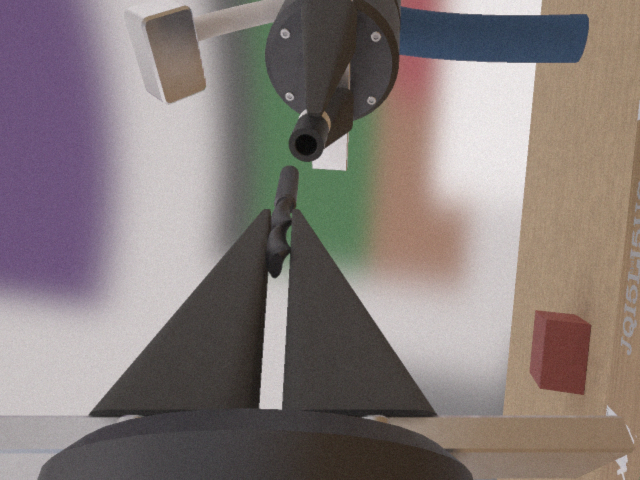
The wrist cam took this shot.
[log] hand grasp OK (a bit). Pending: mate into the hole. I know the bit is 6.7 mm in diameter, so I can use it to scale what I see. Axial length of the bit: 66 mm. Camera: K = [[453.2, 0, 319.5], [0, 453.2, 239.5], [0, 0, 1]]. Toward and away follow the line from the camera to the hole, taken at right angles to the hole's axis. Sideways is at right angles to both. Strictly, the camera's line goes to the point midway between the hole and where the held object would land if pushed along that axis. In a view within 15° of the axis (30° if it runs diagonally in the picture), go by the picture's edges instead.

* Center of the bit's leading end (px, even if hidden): [289, 173]
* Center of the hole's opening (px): [306, 145]
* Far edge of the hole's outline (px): [302, 154]
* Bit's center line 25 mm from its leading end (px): [285, 199]
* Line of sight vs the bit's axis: 18.4°
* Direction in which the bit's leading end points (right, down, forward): [-0.01, -0.45, 0.90]
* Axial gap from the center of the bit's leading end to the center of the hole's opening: 25 mm
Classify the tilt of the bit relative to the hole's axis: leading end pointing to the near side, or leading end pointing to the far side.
Far side
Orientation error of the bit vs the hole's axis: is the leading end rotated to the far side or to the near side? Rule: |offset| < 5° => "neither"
Far side
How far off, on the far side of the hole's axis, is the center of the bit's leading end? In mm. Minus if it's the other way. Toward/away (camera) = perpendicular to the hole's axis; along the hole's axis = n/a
1
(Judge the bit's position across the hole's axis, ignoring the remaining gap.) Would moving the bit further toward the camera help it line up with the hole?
Yes
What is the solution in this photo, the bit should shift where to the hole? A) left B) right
B
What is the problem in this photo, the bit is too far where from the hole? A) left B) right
A
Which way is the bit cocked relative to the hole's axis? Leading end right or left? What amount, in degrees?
Left, 4.3°
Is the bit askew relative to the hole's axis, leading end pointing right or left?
Left
